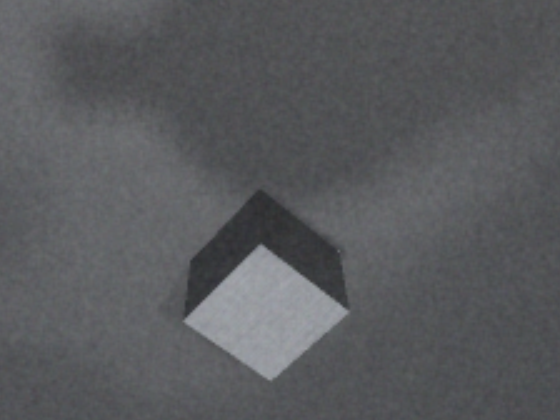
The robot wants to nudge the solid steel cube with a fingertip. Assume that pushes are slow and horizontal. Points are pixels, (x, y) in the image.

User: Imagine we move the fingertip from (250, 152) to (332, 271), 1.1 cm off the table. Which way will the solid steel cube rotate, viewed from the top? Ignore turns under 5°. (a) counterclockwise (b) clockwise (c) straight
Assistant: b
